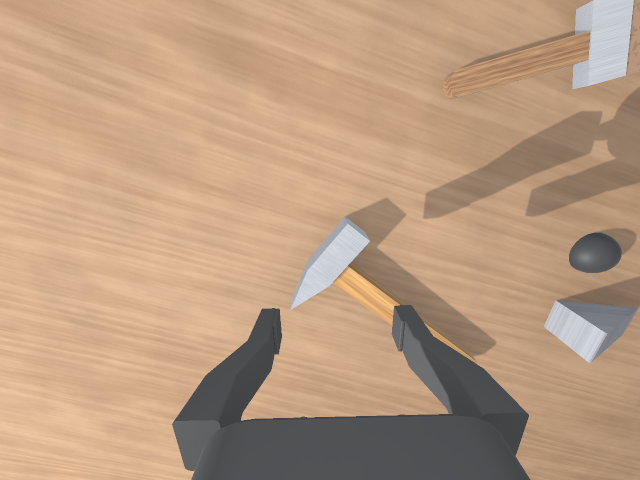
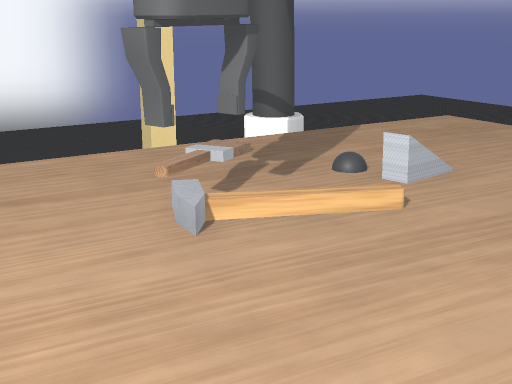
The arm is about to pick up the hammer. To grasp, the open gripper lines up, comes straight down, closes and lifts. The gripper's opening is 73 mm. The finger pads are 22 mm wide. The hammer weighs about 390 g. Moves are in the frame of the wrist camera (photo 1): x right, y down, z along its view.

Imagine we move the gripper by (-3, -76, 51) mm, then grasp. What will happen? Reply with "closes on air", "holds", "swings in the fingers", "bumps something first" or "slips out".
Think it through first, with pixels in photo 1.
Open fingertips: (286, 214) and (372, 212)
Their height above the table: 12 mm
Way in: clear.
The fingers overlap it by 12 mm from their tips.
They meet a corner or a slope.
That's too steep for friction to hold.
Answer: slips out
